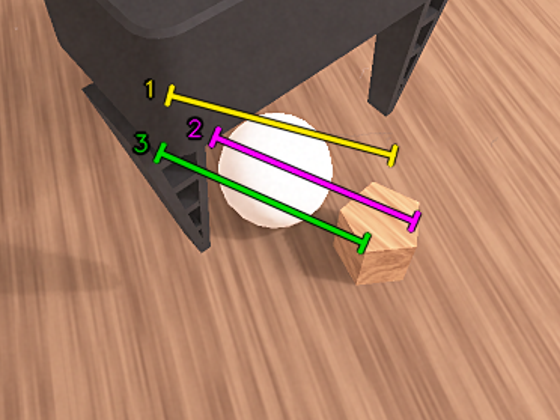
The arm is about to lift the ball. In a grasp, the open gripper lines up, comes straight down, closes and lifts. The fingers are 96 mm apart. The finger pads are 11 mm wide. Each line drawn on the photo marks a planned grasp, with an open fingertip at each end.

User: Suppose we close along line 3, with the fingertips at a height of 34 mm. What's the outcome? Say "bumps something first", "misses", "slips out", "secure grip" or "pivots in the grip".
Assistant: slips out
